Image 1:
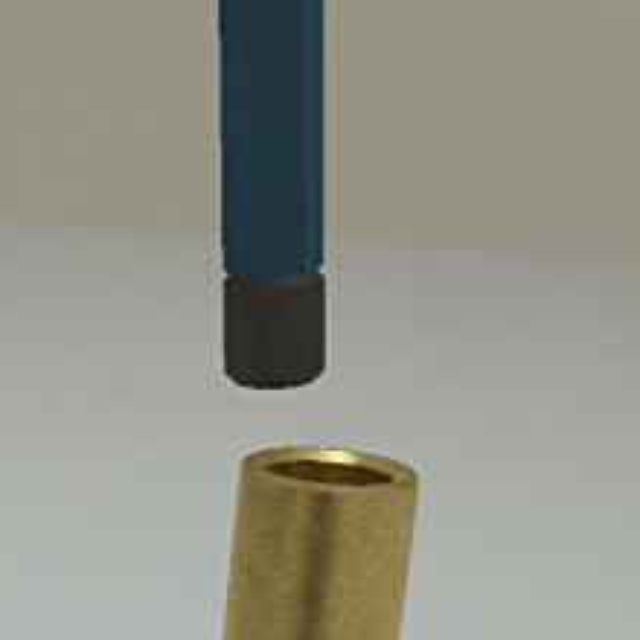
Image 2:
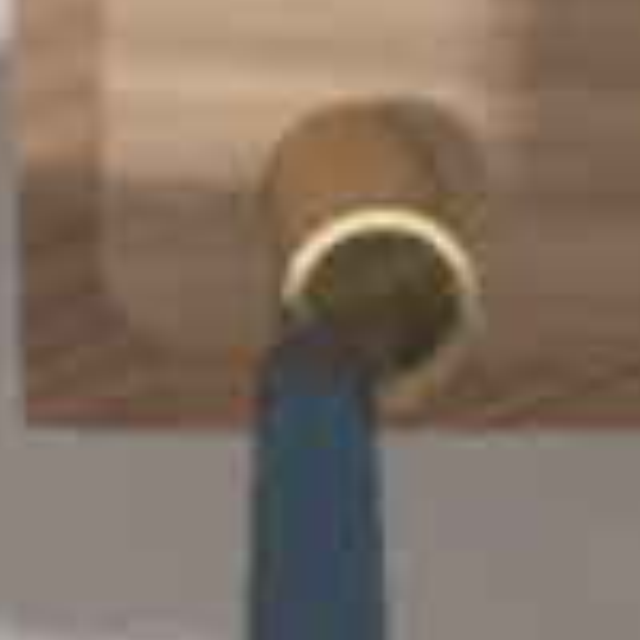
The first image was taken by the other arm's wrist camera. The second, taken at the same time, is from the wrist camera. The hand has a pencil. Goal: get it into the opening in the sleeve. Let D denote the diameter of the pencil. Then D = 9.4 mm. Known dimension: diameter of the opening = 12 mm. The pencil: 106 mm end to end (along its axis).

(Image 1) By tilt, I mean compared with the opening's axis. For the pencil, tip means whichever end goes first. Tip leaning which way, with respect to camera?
Away from the camera.

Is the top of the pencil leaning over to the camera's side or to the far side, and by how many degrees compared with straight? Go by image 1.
To the camera's side, 2 degrees.

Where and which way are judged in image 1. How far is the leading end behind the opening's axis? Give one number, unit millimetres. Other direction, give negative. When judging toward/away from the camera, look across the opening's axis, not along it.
2.2

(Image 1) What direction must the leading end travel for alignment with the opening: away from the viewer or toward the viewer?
Toward

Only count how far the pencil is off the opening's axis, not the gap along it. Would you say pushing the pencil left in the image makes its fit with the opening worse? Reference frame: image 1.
Yes

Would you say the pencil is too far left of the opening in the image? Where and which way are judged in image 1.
Yes
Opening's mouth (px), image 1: [330, 466]
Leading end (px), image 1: [274, 380]
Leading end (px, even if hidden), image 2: [315, 377]
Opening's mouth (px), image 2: [380, 310]
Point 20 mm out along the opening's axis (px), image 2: [401, 391]
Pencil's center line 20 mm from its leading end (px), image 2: [315, 492]
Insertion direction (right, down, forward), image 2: [-0.05, -0.51, 0.86]
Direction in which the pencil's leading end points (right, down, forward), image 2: [0.01, -0.60, 0.80]
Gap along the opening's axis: 7.2 mm
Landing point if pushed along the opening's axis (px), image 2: [310, 349]
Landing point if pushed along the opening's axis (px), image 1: [266, 455]

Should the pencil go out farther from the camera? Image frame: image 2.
No

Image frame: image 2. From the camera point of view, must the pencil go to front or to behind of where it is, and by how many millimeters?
To front, 1.8 mm
